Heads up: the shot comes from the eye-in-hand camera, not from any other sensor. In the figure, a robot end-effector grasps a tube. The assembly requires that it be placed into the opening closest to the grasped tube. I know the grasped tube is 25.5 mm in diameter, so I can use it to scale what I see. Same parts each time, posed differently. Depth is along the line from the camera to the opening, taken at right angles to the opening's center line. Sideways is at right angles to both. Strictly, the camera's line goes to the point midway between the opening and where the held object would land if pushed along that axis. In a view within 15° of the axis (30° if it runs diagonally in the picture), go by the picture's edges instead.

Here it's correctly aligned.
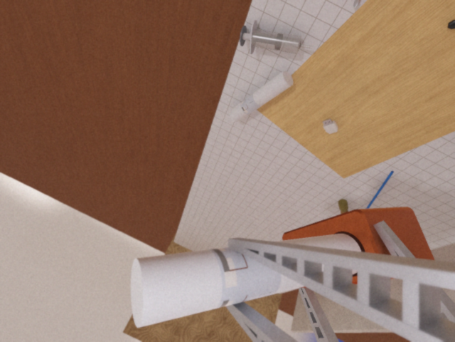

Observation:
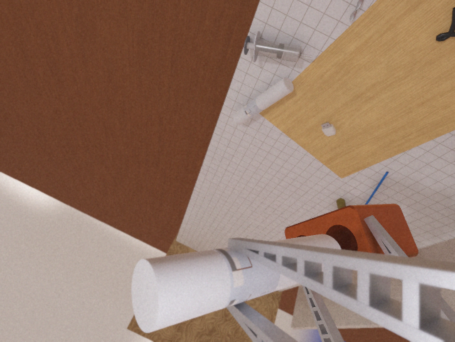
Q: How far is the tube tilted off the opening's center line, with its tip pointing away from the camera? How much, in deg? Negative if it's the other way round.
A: +10

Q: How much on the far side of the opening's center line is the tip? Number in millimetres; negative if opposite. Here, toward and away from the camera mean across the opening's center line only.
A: -3

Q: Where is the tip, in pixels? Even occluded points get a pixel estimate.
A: [325, 252]

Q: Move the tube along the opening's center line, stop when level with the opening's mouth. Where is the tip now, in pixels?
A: [344, 249]

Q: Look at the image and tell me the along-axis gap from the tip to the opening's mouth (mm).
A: 21 mm

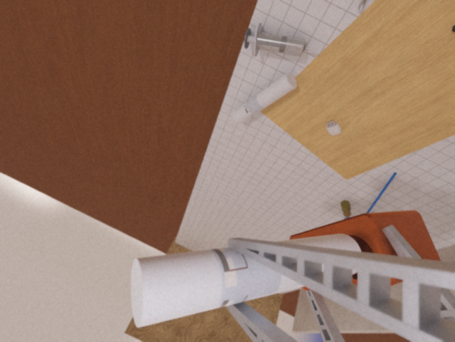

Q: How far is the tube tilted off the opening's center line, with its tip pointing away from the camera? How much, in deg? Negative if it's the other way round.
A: 0

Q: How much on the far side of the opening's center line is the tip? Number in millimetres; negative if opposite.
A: +1

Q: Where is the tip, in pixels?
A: [344, 253]

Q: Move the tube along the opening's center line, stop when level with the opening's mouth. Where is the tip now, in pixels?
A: [351, 252]

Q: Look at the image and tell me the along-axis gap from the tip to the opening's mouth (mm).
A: 7 mm

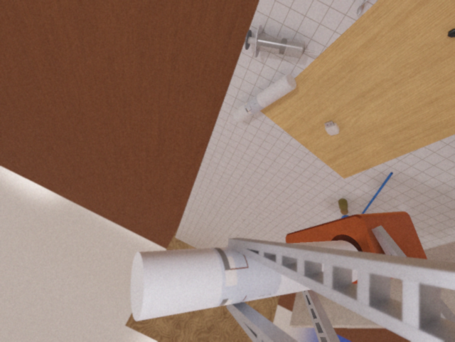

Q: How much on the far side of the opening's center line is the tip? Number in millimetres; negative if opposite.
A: -8

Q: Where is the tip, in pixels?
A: [344, 260]

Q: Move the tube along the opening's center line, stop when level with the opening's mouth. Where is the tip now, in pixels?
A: [356, 258]

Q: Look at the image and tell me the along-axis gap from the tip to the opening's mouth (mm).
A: 12 mm

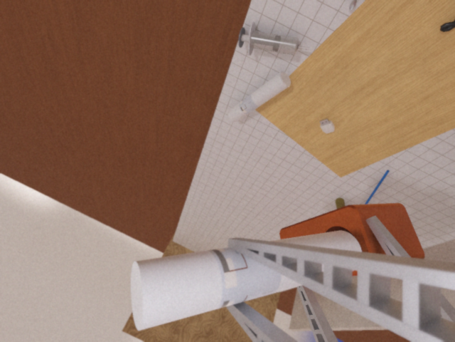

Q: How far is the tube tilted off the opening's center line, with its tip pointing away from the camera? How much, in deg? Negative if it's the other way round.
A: -1

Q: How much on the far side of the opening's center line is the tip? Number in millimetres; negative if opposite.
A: -7

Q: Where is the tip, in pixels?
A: [344, 250]

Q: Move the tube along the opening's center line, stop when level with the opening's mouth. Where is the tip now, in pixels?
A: [348, 249]

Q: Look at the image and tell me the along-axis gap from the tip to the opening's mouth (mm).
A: 4 mm

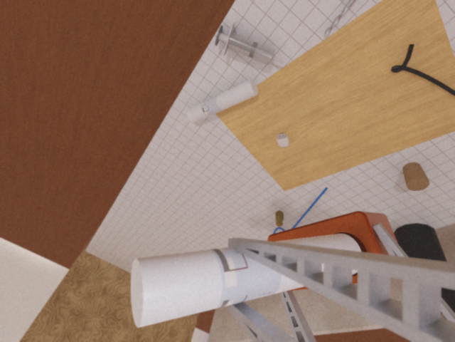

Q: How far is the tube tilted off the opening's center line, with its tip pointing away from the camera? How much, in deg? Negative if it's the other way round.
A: -18

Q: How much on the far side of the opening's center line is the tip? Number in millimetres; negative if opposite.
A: -2

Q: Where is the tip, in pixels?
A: [344, 253]

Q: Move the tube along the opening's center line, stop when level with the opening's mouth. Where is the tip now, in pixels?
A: [347, 252]

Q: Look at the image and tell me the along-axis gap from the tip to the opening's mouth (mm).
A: 5 mm

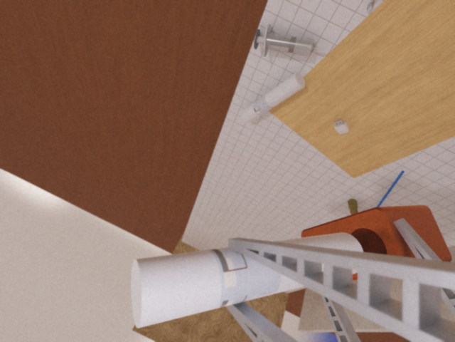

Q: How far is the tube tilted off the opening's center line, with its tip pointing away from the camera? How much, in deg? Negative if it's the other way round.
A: 0

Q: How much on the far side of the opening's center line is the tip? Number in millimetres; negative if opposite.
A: 0

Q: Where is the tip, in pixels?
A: [346, 252]

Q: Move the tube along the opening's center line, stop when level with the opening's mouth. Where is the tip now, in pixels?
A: [366, 249]

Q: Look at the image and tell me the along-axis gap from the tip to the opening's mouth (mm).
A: 20 mm

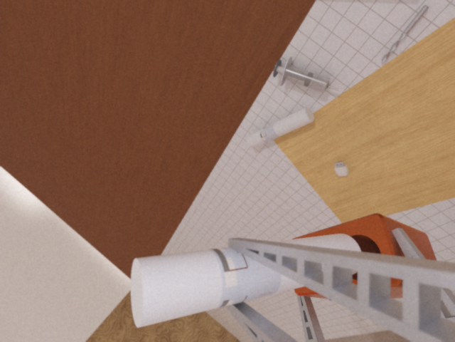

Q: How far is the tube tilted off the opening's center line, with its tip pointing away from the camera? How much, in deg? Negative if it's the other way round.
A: -1

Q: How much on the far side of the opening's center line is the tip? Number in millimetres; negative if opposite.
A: +6

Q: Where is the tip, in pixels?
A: [344, 253]

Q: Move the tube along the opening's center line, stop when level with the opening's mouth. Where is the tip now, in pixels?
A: [349, 254]

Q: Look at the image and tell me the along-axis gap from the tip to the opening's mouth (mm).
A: 5 mm
